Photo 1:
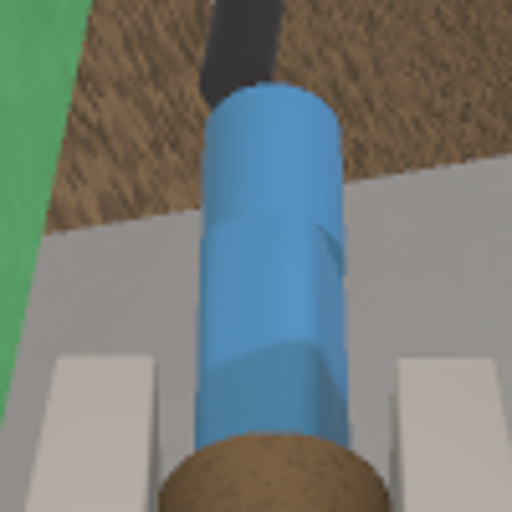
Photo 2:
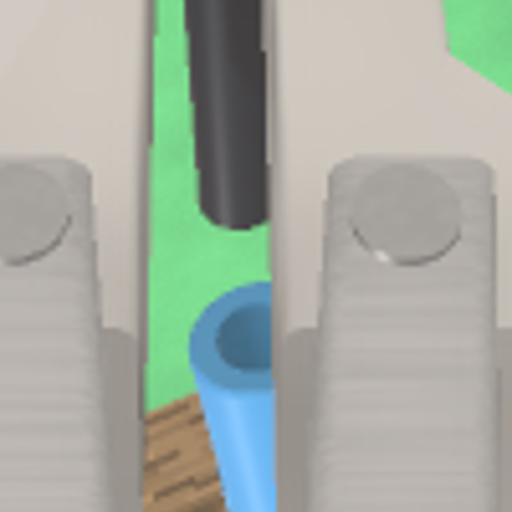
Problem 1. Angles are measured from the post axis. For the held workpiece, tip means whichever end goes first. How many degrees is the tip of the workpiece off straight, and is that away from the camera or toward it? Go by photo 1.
5°, toward the camera
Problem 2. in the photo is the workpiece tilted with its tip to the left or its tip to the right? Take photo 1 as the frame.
left
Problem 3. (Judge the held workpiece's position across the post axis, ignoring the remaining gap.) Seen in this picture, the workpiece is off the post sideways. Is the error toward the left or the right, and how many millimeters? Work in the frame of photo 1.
Toward the right, 3 mm
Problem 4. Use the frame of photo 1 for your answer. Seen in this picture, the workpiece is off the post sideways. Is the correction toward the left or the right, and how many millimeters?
Toward the left, 3 mm
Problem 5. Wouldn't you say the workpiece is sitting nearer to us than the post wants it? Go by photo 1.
Yes
